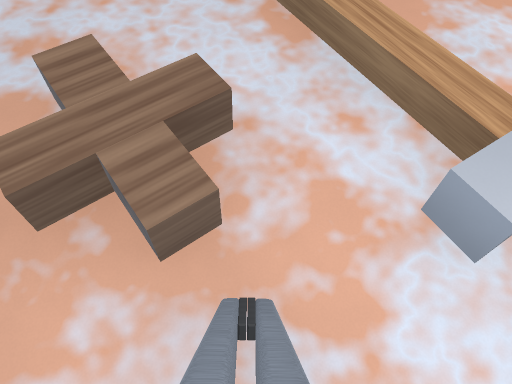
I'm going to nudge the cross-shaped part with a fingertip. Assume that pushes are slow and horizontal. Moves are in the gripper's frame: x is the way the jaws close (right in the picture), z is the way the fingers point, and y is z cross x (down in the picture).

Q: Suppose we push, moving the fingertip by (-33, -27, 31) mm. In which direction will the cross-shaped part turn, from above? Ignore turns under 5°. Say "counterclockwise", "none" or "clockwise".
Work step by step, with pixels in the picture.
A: The push goes from (247, 304) to (162, 194).
In the picture, it goes mostly up.
The center of mass is at (122, 136). Projected to the push's height, it's at (124, 141).
The push's line passes through the center of mass.
Pushing up, through the center of mass, slides it with almost no turn.
Answer: none

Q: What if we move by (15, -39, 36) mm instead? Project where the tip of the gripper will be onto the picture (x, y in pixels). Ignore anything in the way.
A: (290, 165)

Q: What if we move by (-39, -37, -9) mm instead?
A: (106, 201)

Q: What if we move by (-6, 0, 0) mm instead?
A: (228, 303)

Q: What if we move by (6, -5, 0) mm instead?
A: (267, 292)
